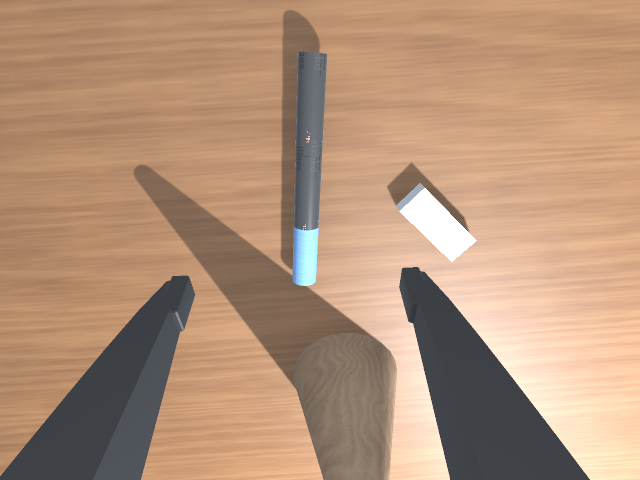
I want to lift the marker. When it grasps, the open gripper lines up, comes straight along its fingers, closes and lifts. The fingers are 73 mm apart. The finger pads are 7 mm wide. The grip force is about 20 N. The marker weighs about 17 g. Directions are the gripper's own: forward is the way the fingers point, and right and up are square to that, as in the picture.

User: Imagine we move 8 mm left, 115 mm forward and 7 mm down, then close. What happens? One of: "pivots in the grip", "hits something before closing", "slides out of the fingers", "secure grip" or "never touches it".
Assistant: secure grip
